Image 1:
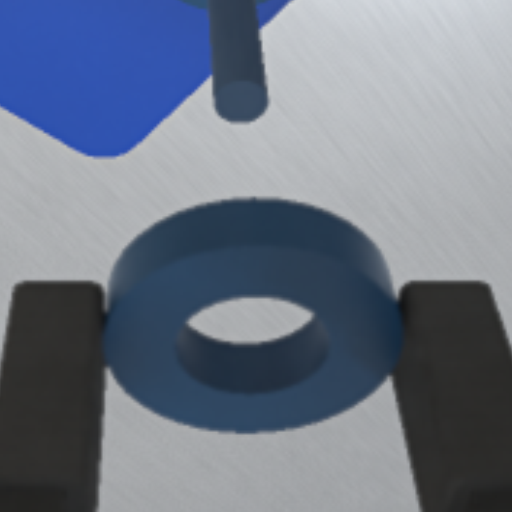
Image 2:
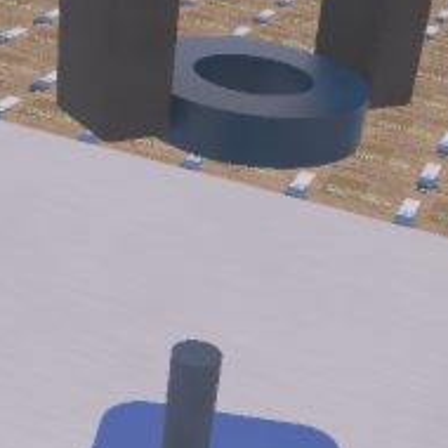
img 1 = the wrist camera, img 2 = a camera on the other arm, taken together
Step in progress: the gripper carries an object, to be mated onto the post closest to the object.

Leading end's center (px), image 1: (248, 297)
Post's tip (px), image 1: (241, 102)
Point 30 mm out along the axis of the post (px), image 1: (254, 241)
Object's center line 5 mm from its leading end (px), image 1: (251, 330)
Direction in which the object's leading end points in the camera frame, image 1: [0.01, -0.58, 0.81]
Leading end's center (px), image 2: (247, 123)
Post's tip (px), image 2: (196, 353)
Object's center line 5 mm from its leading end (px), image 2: (251, 90)
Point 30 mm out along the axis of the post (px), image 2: (216, 192)
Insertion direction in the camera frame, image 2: [-0.13, 0.81, 0.57]
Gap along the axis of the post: 42.3 mm
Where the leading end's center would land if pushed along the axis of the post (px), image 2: (215, 360)
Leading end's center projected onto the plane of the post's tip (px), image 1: (231, 86)
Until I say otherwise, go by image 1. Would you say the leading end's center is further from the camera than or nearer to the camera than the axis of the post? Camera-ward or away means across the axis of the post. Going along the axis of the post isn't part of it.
Nearer
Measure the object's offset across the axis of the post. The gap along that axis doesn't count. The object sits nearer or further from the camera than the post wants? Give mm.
Nearer, 3.5 mm.
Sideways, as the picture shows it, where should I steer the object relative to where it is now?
Further right
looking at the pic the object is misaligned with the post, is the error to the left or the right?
to the left
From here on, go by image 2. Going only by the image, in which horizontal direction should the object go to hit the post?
Leftward
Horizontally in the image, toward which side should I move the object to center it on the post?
The left.
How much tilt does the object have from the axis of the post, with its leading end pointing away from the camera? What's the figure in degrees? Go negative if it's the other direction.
-0.1
